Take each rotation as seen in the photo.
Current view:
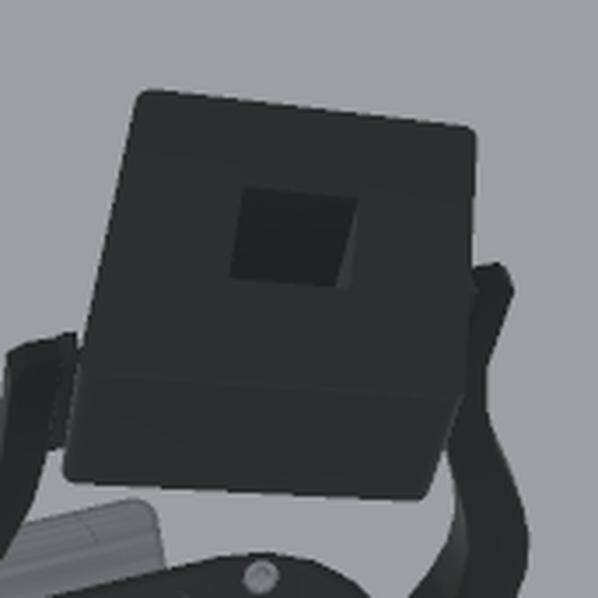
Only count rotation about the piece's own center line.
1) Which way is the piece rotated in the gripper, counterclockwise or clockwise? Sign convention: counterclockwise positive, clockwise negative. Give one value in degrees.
-18.3
